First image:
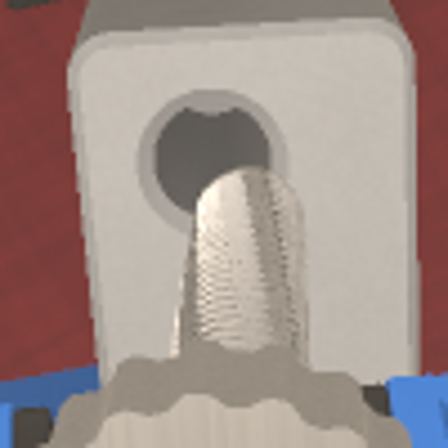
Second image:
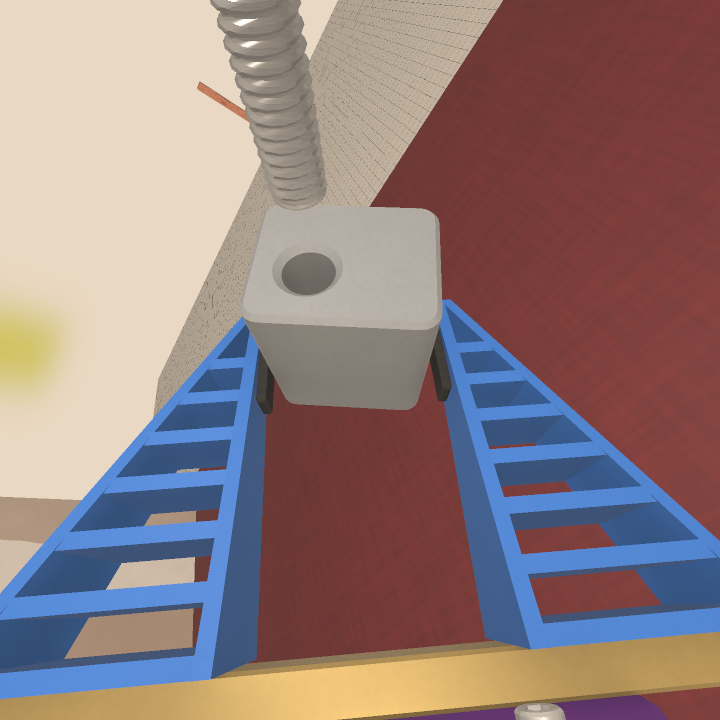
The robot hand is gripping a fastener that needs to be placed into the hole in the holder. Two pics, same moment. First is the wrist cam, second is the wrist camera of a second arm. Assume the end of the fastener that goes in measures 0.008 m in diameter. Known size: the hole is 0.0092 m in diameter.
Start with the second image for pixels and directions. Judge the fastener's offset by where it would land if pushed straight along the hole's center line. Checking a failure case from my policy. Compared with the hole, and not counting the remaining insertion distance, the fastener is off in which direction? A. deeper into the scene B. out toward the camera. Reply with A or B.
A

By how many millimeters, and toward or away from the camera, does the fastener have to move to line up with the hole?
2.3 mm toward the camera.

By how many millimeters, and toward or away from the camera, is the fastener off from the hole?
2.3 mm away from the camera.

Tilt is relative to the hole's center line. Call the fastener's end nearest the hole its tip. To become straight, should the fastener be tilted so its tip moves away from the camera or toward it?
It should be tilted so its tip moves toward the camera.

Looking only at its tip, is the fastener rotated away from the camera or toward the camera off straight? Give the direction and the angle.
Away from the camera, 2.2°

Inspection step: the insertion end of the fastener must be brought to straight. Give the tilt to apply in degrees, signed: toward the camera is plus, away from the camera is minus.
2.2°

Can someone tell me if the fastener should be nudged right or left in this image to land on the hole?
It should be nudged left.

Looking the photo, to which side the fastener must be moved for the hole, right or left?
Left
